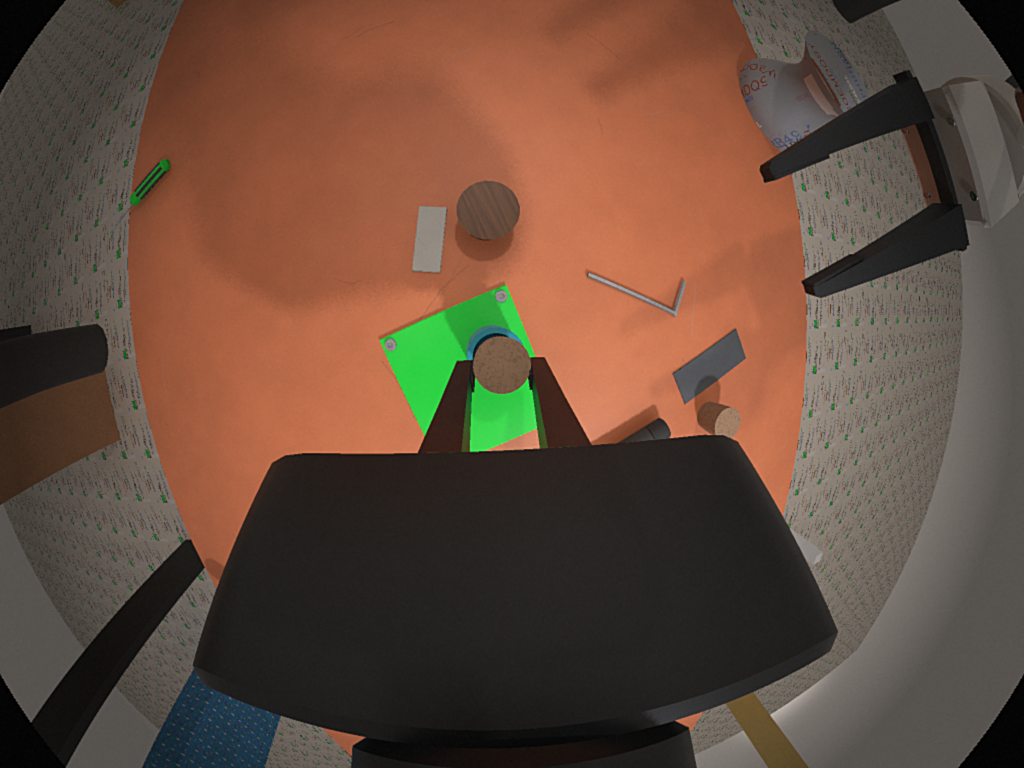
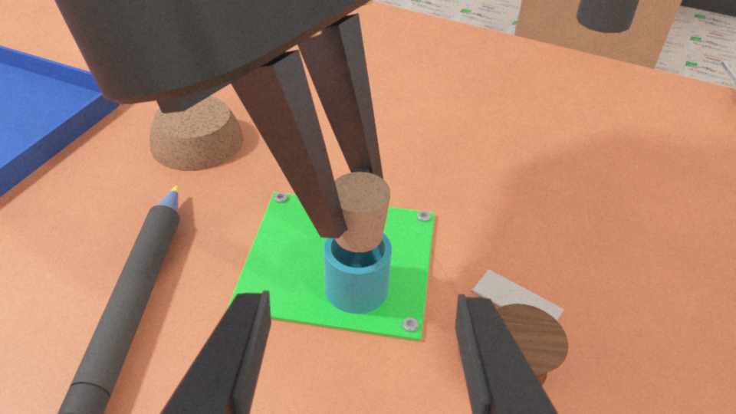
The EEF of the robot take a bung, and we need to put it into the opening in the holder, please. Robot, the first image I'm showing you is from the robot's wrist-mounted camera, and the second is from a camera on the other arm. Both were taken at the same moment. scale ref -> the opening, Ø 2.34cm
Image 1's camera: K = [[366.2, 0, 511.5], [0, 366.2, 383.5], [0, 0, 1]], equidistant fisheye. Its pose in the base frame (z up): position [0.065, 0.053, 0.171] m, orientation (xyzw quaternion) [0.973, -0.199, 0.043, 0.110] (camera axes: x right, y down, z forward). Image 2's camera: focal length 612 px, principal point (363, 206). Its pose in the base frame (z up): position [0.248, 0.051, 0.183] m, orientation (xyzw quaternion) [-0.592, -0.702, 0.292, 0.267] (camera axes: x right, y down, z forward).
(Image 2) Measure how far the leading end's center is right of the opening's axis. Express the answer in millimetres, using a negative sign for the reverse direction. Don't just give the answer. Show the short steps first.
Leading end at (358, 234), opening at (357, 247)
Gap along the axis ≈ 7.8 mm
Pushed straight in, it lands at (358, 247)
Its miss has a component of 0.2 px right
Scale that way ≈ 2.33 px/mm
Offset = 0.2 / 2.33 = 0.1 mm
=> 0.1
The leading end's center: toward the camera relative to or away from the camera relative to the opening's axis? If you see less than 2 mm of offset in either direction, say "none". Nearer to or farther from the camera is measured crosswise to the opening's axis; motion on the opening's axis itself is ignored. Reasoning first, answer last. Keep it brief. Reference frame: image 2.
Leading end at (358, 234), opening at (357, 247)
Gap along the axis ≈ 7.8 mm
Pushed straight in, it lands at (358, 247)
Its miss has a component of 0.2 px away from the camera
Scale that way ≈ 1.71 px/mm
Offset = 0.2 / 1.71 = 0.1 mm
=> none
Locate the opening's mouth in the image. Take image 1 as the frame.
(496, 356)
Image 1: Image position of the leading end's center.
(497, 358)
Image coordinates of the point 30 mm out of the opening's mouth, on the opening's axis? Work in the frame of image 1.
(502, 365)
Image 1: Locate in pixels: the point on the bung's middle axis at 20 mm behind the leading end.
(501, 364)
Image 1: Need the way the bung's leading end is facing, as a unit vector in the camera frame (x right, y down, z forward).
[-0.13, -0.19, 0.97]
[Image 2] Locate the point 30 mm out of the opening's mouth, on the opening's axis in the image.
(359, 195)
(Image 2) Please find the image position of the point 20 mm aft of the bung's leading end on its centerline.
(359, 199)
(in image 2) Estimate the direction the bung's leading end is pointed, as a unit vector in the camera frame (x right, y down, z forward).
[-0.03, 0.73, 0.69]
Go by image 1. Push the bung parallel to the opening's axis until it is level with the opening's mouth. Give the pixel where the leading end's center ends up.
(495, 356)
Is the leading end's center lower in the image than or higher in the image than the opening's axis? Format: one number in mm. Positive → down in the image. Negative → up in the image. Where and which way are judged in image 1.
0.0
